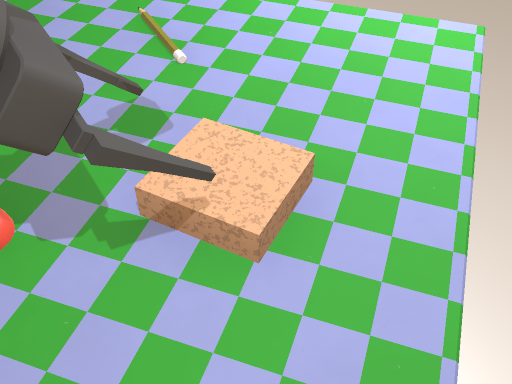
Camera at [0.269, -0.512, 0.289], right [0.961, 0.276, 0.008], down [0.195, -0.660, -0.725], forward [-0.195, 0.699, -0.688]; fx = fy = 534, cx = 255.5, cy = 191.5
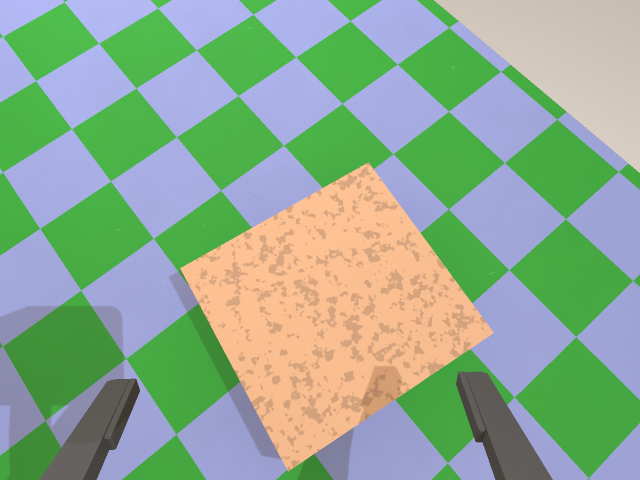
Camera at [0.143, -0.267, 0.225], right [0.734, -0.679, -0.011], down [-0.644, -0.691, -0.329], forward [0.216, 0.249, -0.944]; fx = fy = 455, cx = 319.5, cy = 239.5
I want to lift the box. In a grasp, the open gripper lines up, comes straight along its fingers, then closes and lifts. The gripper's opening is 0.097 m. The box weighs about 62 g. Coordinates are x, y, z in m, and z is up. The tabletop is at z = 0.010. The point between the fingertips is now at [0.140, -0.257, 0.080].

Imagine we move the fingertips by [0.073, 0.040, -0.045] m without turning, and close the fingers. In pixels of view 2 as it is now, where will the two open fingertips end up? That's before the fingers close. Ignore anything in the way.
[258, 203] and [471, 199]

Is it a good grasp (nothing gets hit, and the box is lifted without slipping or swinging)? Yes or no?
No

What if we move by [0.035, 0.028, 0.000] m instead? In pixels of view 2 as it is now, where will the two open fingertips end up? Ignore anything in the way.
[174, 247] and [462, 241]

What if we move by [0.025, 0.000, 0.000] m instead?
[203, 328] and [509, 321]

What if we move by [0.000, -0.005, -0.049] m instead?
[192, 396] and [432, 391]

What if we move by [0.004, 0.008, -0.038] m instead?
[173, 363] and [421, 358]

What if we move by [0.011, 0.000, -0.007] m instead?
[175, 359] and [474, 353]

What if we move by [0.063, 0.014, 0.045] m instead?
[245, 155] and [635, 146]

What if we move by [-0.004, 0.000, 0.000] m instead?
[129, 392] and [448, 385]

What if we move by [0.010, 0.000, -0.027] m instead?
[190, 365] and [455, 360]
